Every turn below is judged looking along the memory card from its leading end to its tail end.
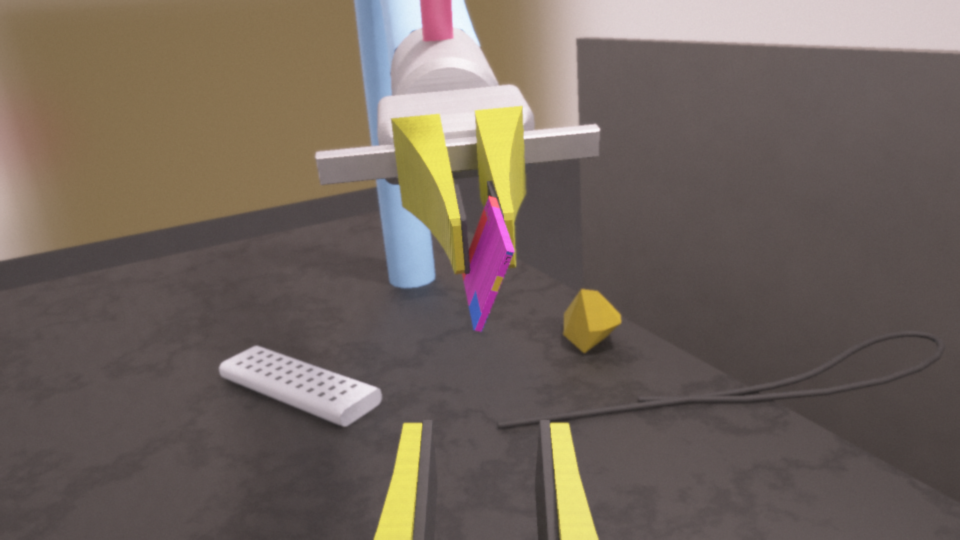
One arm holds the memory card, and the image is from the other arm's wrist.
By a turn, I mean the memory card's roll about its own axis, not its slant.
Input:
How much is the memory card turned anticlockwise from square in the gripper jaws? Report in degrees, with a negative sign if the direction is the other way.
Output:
-23
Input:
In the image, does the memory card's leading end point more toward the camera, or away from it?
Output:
Toward
